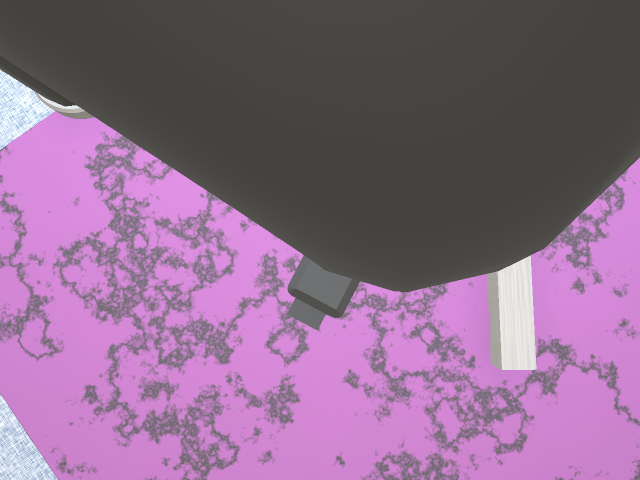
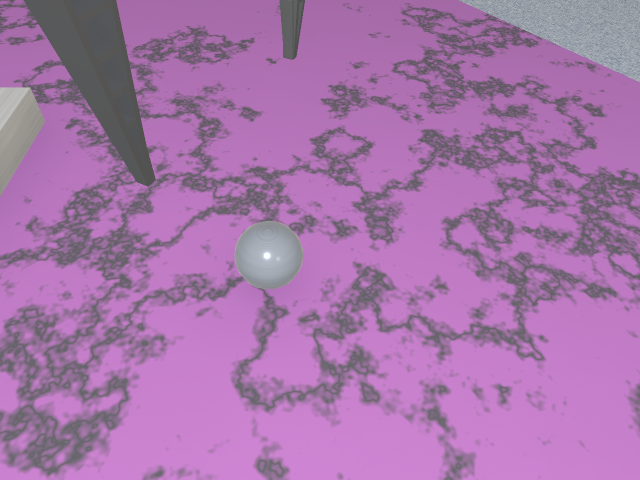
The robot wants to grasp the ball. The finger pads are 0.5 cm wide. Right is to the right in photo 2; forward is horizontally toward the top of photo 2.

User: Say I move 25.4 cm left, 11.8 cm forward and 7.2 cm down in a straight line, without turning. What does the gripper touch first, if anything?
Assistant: Nothing
